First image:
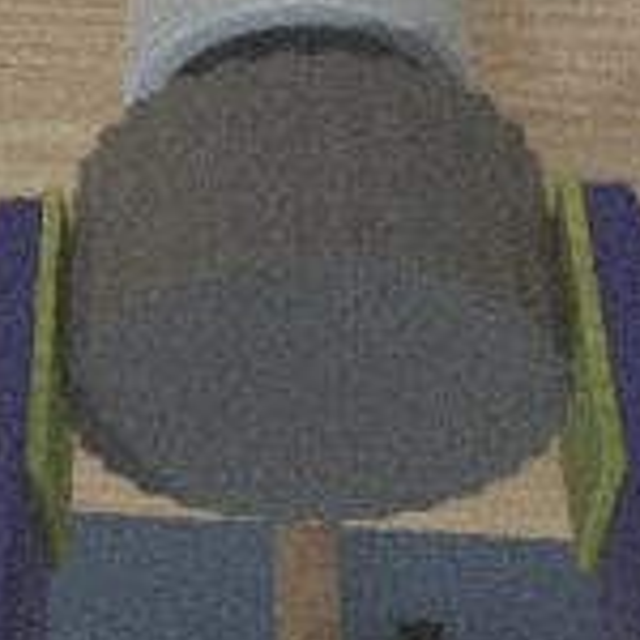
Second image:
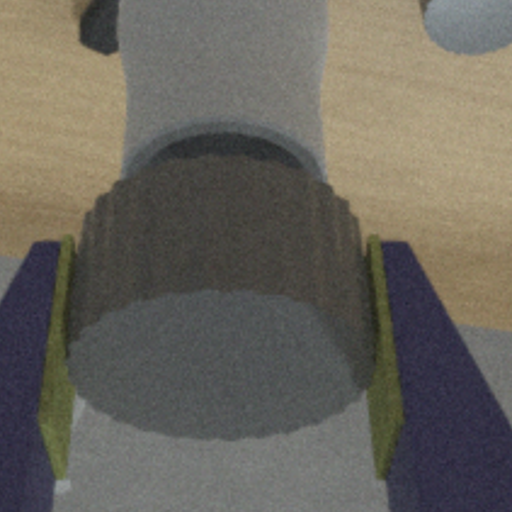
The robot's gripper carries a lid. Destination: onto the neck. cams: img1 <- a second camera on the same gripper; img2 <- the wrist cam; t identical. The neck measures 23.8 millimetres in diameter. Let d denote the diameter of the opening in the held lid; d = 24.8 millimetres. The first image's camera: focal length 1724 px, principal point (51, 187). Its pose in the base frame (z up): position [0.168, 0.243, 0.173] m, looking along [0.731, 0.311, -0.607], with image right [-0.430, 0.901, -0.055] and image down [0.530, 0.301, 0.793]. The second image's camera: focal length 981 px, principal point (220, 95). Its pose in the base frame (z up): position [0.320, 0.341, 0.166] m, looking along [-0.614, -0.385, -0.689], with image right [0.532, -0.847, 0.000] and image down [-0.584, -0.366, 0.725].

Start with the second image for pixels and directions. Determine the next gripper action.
It's lined up and straight, so push it straight on.
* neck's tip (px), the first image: (295, 121)
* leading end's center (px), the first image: (304, 207)
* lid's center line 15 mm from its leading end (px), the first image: (313, 405)
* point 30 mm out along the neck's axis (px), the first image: (311, 519)
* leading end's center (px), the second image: (220, 244)
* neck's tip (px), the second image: (223, 188)
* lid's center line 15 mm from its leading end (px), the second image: (220, 371)
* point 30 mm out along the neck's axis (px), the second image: (224, 443)
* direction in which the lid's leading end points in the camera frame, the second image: [0.00, -0.73, 0.69]
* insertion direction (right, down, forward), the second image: [0.00, -0.72, 0.69]
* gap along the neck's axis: 7.6 mm
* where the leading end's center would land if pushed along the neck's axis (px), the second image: (220, 189)
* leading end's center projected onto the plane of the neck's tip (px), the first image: (300, 119)
